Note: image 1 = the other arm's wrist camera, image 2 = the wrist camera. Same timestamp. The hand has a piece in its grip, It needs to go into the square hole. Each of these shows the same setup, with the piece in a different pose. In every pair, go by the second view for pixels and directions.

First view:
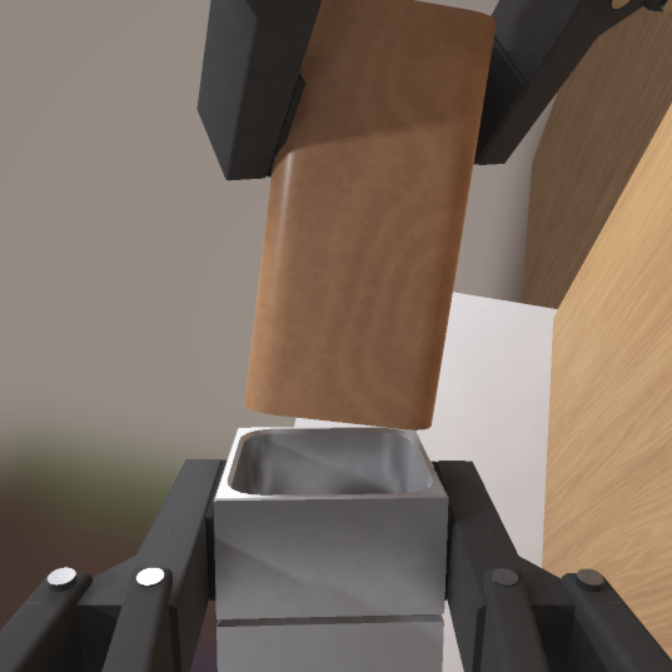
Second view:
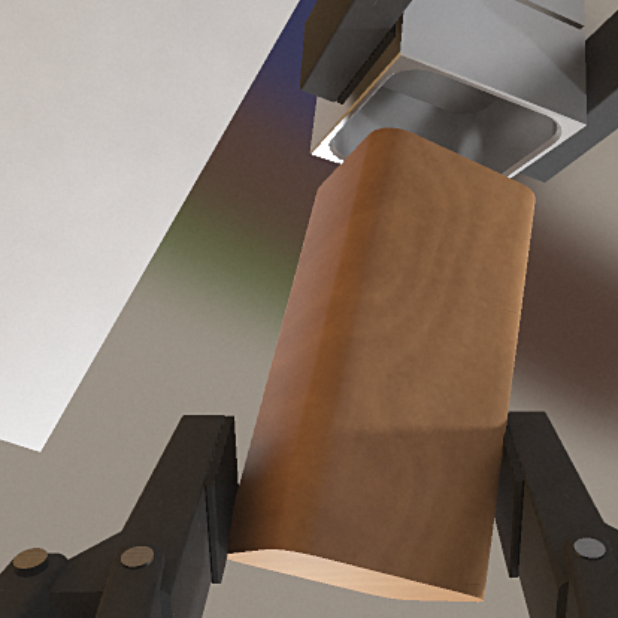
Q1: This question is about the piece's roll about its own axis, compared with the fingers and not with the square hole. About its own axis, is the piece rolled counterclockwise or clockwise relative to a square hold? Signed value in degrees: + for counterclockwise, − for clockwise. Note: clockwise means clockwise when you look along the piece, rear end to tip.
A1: -25
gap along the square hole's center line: 13 mm

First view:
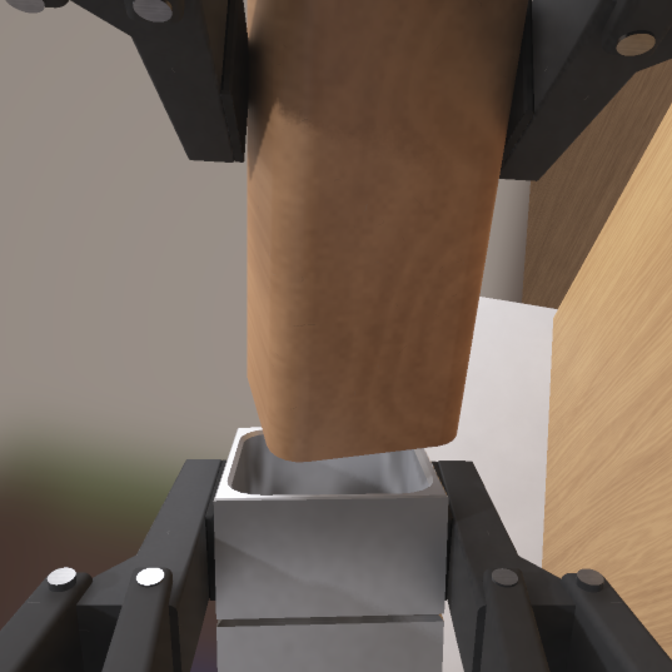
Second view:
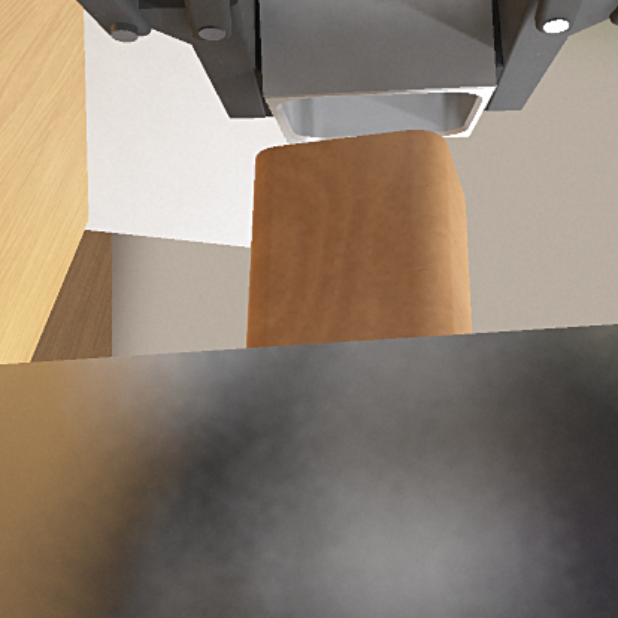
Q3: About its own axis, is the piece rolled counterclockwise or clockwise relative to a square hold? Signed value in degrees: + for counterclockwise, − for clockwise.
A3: 14
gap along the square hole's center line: 15 mm

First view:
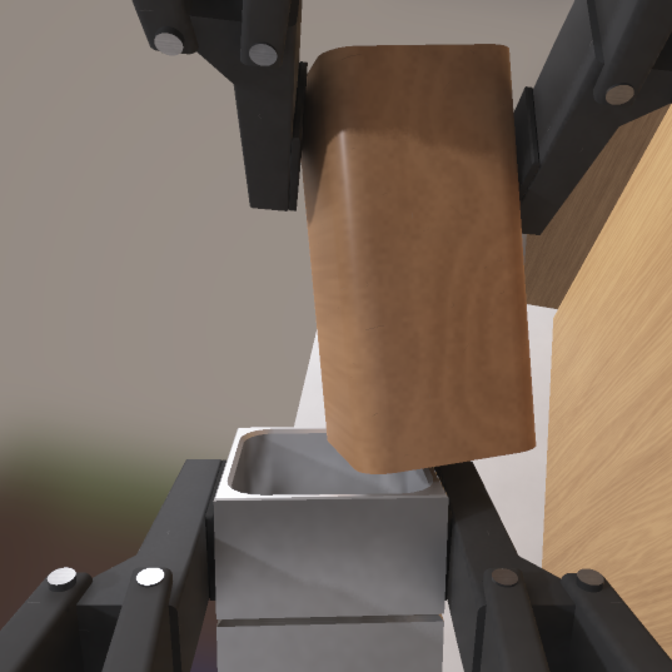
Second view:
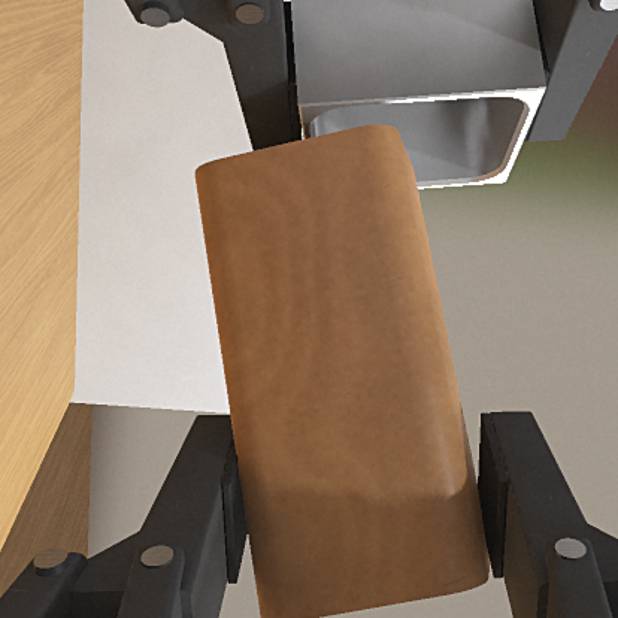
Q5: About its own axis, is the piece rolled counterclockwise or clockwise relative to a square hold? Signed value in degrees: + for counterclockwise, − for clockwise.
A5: 10
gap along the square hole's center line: 3 mm
